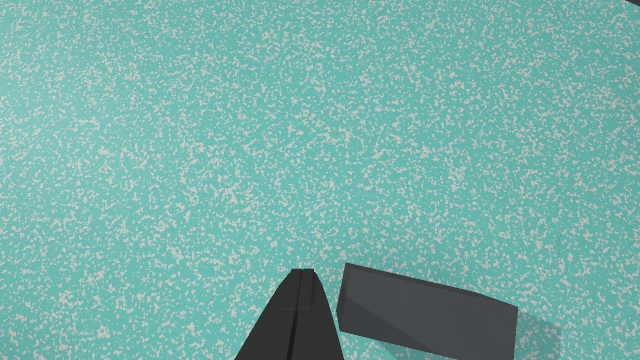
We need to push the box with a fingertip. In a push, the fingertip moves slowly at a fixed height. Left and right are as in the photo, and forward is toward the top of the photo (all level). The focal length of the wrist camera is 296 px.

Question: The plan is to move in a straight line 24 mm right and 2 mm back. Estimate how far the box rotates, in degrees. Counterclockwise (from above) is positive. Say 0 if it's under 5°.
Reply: 0
